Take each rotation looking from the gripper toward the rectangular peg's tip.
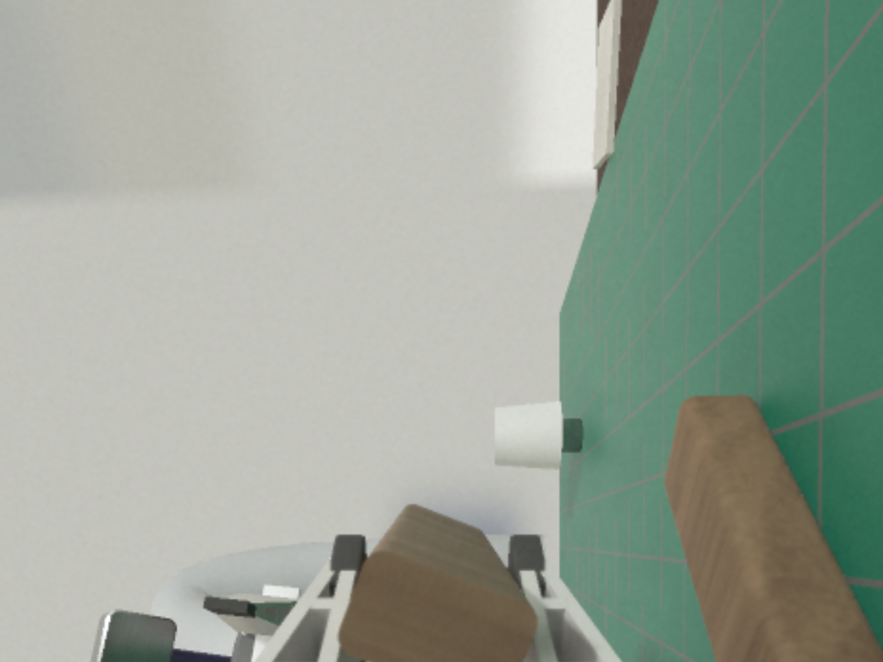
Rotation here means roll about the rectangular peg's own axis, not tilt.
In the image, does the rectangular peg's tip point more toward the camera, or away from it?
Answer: Away
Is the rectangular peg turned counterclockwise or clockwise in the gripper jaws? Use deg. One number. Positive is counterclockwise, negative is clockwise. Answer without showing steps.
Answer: -21.2
